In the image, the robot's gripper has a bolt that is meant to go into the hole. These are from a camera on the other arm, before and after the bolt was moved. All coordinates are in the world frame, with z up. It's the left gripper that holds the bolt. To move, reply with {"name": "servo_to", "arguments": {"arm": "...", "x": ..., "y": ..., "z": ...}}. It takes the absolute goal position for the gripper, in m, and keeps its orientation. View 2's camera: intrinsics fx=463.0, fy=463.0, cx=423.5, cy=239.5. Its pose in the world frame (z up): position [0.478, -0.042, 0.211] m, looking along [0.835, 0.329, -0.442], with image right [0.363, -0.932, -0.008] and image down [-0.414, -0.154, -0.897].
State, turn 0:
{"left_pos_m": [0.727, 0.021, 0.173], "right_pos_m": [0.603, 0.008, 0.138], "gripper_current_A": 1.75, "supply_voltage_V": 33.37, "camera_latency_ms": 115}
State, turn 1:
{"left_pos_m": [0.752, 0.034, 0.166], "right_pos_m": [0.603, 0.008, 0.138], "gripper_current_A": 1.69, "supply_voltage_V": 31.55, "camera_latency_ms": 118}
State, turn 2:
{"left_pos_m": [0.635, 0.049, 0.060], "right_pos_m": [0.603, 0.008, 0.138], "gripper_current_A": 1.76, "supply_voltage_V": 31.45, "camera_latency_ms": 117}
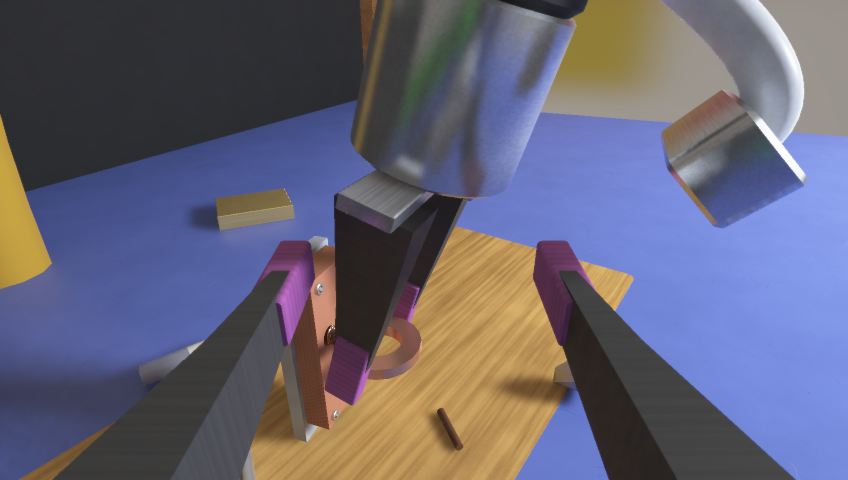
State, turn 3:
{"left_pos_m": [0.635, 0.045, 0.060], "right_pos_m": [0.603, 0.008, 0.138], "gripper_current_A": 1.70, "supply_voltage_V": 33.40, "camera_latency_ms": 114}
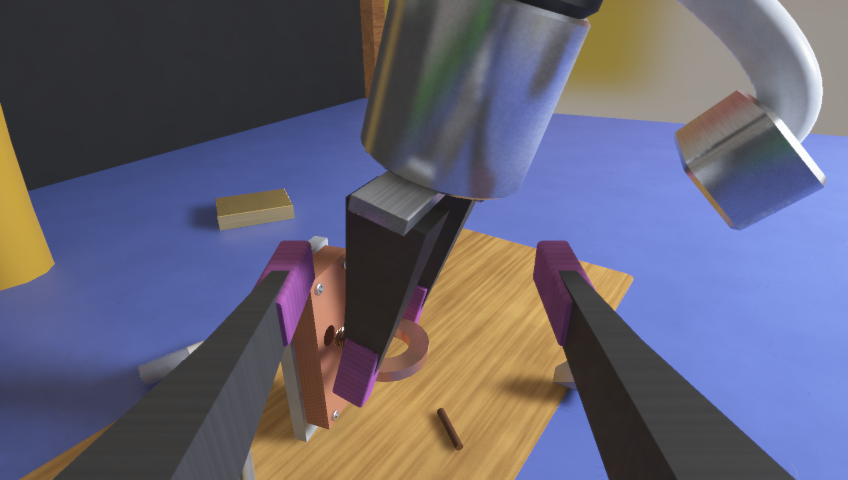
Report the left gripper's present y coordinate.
0.045 m
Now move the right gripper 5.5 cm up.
{"name": "servo_to", "arguments": {"arm": "right", "x": 0.603, "y": 0.008, "z": 0.193}}
